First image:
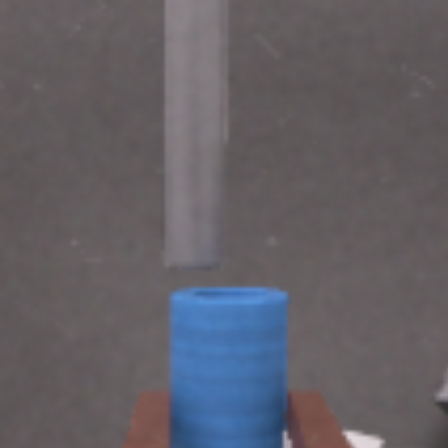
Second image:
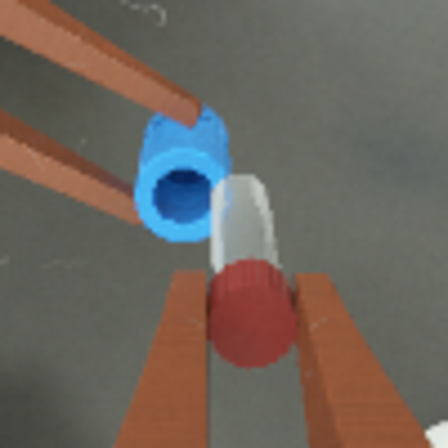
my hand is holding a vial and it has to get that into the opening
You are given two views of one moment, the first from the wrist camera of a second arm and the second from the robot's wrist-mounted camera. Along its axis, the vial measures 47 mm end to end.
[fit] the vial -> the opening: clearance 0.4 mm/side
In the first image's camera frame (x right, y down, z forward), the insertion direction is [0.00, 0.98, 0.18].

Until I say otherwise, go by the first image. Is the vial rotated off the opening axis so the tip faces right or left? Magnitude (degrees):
0 deg
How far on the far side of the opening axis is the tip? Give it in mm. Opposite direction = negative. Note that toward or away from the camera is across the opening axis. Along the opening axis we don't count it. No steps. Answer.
7.1
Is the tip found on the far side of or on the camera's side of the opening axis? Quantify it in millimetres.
7.1 mm to the far side
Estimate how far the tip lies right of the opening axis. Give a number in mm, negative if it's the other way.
-4.4
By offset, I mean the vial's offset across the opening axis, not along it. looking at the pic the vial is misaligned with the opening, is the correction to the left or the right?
to the right
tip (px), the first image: (194, 266)
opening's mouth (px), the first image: (229, 293)
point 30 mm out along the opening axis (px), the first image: (231, 44)
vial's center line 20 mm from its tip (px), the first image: (195, 110)
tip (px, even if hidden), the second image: (239, 198)
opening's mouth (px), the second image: (183, 197)
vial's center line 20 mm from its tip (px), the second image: (244, 244)
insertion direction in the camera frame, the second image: [-0.01, -0.34, 0.94]
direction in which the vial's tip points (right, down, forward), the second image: [-0.01, -0.34, 0.94]
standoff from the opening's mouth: 2.6 mm
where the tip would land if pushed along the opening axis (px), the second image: (239, 193)
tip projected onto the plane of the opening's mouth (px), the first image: (194, 286)
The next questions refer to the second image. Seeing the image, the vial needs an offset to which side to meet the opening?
The left
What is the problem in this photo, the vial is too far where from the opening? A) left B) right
B
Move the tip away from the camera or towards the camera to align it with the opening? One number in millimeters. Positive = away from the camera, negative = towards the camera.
0.4
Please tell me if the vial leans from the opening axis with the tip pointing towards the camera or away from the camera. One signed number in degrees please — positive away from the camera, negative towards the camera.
0
